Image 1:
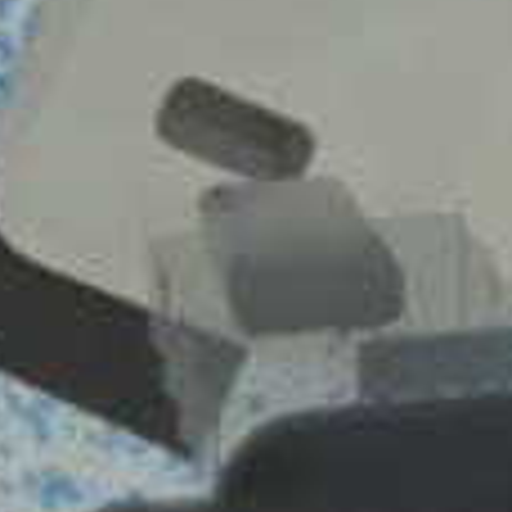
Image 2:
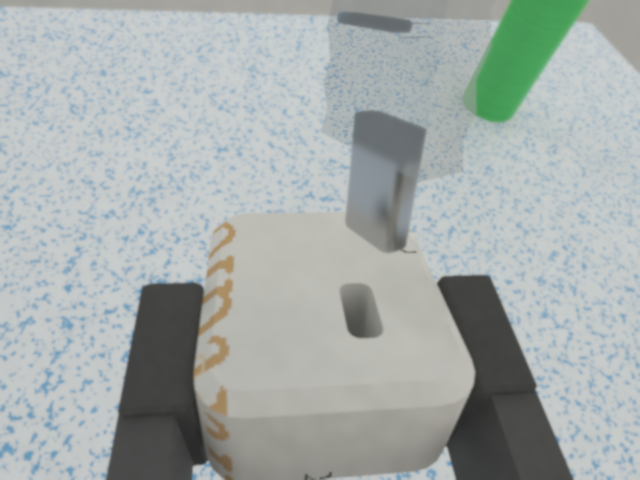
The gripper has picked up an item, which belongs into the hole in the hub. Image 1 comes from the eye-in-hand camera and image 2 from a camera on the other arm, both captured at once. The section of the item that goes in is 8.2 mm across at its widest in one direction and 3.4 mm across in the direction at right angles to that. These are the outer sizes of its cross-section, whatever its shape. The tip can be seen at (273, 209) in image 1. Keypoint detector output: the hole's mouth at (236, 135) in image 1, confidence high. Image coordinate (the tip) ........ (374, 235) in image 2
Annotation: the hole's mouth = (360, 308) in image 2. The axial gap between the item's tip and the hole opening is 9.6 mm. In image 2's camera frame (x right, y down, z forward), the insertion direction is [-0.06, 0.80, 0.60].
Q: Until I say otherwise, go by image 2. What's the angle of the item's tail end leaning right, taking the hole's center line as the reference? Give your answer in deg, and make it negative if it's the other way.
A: -2
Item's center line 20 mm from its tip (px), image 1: (352, 357)
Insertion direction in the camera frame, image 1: [-0.21, -0.28, 0.94]
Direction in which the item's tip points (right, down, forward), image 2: [-0.05, 0.87, 0.49]
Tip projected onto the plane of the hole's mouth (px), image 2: (363, 296)
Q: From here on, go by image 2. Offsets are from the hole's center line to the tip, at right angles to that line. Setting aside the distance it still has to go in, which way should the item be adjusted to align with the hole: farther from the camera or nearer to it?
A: Nearer
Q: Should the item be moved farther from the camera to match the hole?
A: No
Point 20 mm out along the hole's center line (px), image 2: (386, 161)
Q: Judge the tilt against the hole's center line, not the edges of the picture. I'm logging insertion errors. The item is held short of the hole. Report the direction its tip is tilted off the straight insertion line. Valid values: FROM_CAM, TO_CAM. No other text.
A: TO_CAM
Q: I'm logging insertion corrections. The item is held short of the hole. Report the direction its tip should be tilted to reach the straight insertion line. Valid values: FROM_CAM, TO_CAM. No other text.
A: FROM_CAM
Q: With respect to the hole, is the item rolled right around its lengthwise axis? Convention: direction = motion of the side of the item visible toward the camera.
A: Yes
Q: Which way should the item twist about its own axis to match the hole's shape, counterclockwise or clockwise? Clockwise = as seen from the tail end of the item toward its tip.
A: Clockwise
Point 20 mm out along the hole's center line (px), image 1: (253, 238)
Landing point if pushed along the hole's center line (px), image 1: (264, 162)
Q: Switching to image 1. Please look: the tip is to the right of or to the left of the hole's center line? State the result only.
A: Right
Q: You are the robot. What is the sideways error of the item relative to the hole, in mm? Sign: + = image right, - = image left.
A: +1.5 mm
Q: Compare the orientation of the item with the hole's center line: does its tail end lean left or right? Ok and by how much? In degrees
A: 7° right
